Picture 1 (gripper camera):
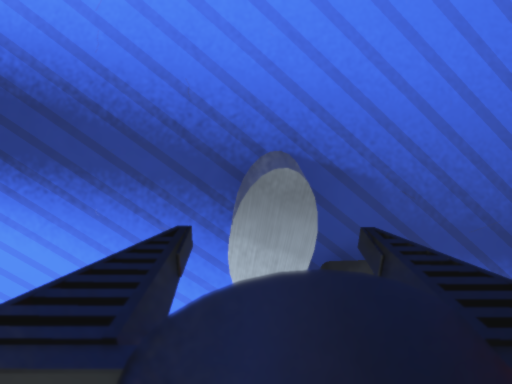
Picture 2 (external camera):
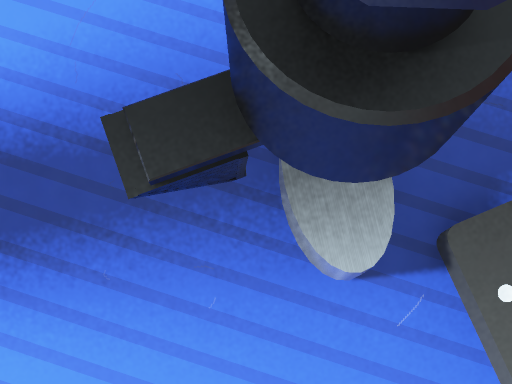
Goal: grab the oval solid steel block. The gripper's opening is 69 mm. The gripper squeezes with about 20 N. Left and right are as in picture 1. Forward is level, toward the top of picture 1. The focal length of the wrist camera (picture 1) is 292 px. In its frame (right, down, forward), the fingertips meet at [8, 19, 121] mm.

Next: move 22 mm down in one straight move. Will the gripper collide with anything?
No
